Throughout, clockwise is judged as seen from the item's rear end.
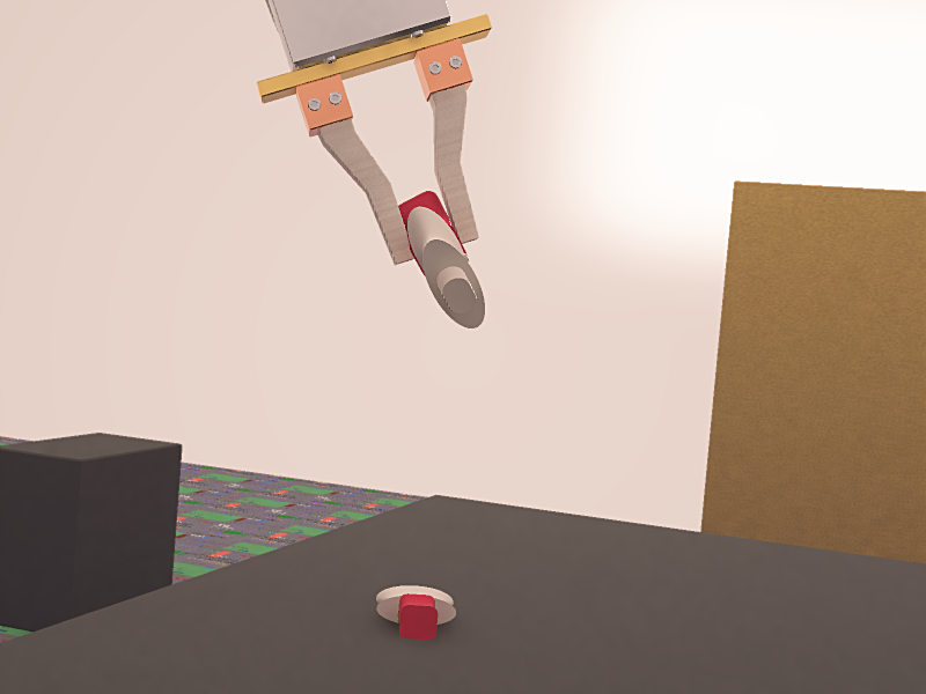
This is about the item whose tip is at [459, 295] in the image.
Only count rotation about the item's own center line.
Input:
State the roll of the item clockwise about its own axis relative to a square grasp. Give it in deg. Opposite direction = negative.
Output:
12.9
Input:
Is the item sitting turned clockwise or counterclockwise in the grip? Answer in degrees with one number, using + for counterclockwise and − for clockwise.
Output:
-12.9
